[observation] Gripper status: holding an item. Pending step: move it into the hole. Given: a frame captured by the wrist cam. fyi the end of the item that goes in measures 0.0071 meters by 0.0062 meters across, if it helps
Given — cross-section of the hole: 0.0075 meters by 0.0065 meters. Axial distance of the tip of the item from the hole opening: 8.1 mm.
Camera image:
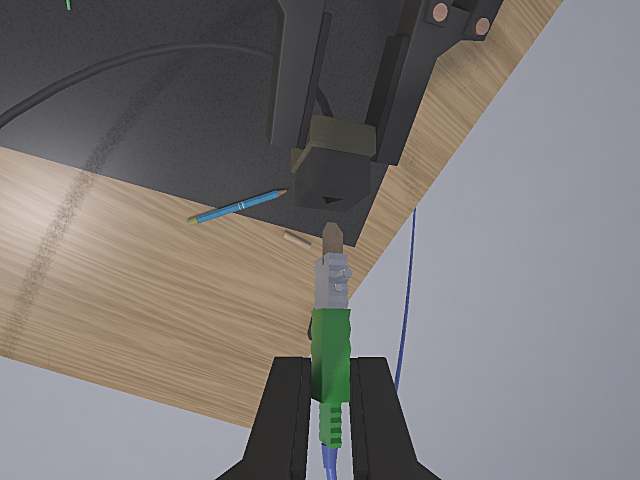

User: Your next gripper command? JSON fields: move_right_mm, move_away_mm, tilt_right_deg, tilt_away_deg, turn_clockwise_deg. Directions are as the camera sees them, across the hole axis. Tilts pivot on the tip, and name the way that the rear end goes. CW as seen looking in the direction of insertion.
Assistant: {"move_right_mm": -0.1, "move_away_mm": -0.1, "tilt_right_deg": 0, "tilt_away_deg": 0, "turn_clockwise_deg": 0}
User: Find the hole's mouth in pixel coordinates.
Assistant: (330, 200)
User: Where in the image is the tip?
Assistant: (330, 223)
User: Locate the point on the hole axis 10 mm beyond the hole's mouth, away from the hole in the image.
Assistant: (330, 228)
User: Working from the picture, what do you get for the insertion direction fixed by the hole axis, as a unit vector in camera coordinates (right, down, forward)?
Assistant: [0.01, -0.97, 0.24]
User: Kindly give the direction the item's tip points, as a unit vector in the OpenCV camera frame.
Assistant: [0.01, -0.97, 0.24]
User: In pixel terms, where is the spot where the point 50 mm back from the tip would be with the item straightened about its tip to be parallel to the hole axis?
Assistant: (329, 383)
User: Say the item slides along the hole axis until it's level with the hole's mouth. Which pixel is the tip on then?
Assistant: (330, 200)
